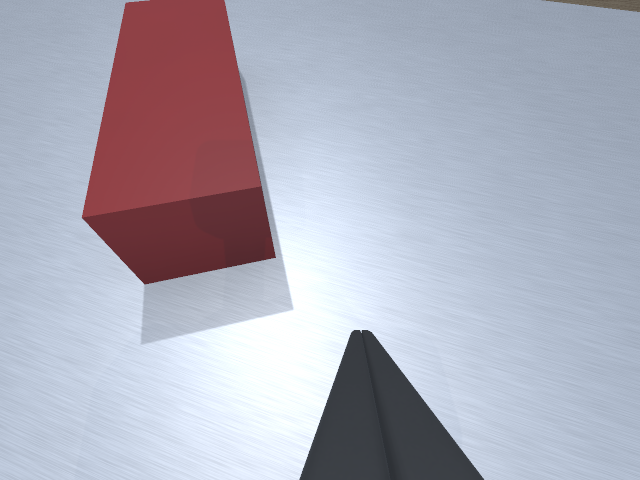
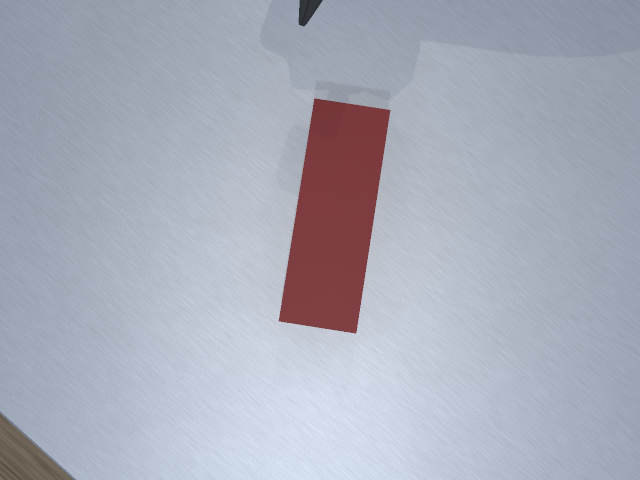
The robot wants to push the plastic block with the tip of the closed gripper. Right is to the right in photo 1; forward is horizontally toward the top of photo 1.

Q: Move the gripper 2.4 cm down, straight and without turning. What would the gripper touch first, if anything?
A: Nothing
